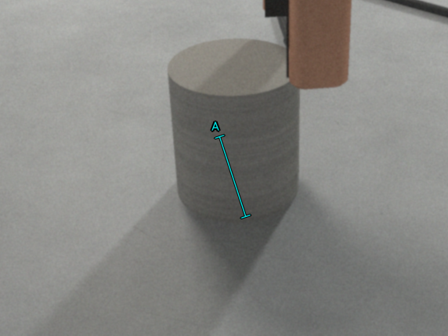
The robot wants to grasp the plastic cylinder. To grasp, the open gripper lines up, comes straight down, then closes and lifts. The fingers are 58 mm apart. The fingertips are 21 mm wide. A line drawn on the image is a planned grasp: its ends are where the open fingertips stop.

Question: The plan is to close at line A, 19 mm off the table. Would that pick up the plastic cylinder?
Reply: No.
